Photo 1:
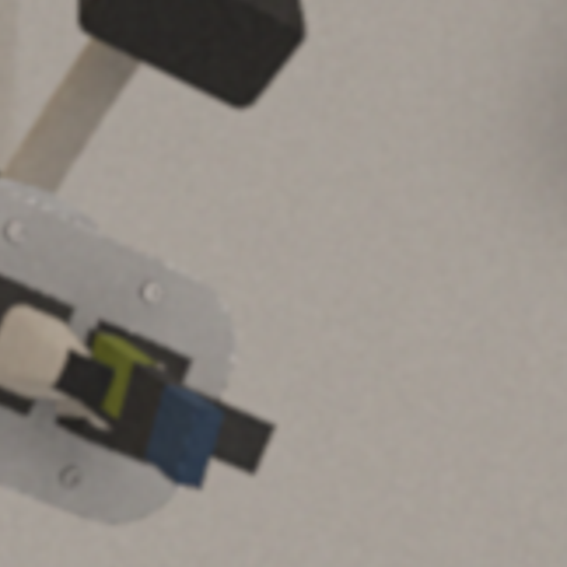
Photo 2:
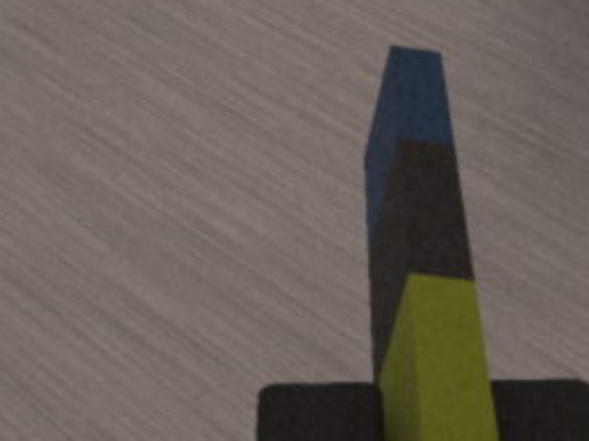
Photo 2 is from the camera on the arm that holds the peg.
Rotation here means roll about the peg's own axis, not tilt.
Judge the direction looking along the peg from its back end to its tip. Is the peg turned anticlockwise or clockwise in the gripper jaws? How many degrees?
Clockwise, 10.8°
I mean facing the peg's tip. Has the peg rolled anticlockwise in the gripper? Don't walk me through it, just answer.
Yes
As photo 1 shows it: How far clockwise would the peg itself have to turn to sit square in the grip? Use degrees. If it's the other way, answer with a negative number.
+10.8
